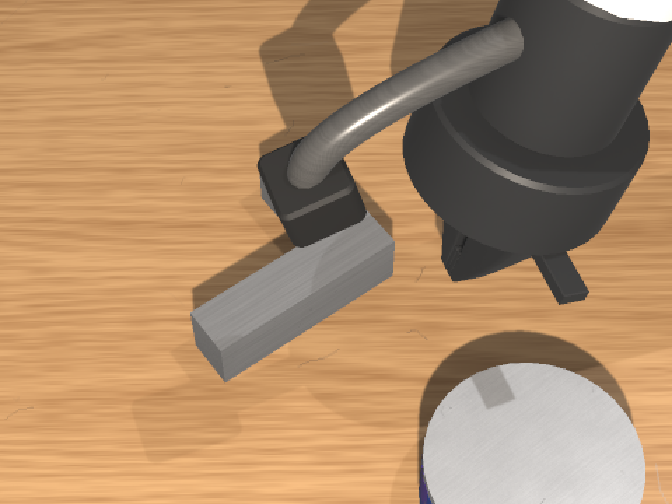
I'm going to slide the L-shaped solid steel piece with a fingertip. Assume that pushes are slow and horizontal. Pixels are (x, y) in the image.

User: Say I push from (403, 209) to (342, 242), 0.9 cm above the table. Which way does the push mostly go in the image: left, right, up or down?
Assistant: left

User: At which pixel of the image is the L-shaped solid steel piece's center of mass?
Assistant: (300, 261)

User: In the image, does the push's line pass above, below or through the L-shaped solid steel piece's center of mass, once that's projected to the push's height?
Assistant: Through it

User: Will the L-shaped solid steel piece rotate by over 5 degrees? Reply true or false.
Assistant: false
